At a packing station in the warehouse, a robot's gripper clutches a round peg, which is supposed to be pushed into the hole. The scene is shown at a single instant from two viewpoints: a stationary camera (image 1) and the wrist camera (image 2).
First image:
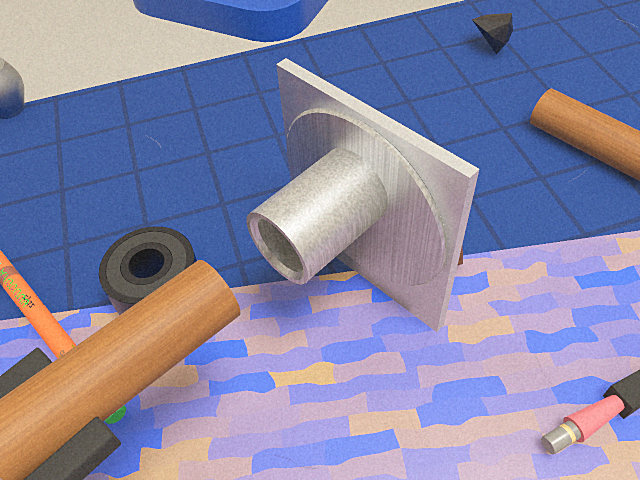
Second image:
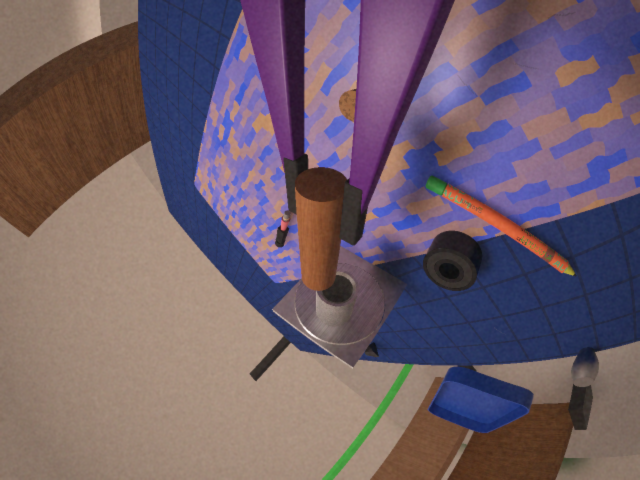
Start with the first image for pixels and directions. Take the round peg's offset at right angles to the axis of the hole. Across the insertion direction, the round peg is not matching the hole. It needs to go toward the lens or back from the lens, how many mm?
Back from the lens, 16.2 mm.
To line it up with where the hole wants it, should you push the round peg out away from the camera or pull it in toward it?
Push out
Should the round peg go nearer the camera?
No
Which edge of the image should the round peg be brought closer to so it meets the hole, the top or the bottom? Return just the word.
bottom
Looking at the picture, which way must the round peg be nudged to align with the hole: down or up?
Down
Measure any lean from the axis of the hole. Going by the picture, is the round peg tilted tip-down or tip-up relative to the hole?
tip-down
